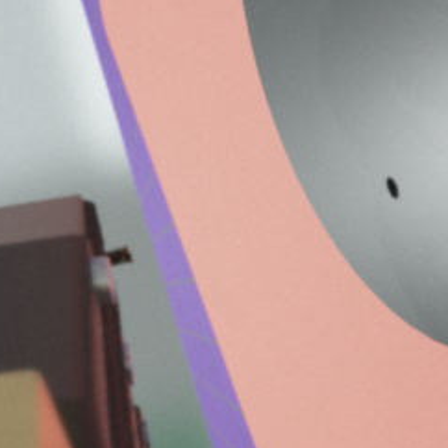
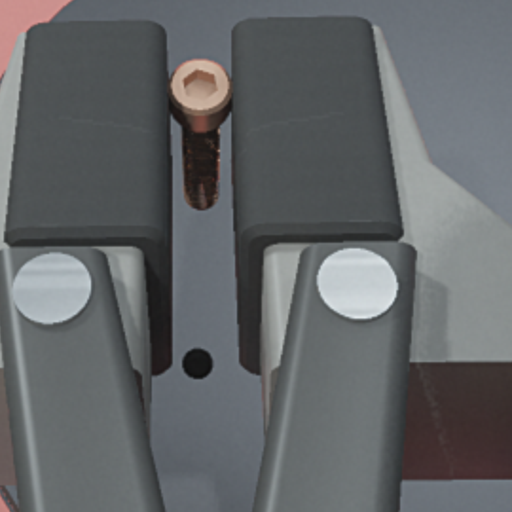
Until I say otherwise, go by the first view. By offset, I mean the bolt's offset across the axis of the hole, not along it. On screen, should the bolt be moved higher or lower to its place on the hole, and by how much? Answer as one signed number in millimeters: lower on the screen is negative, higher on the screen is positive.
-1 mm

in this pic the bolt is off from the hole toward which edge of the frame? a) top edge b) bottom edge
a
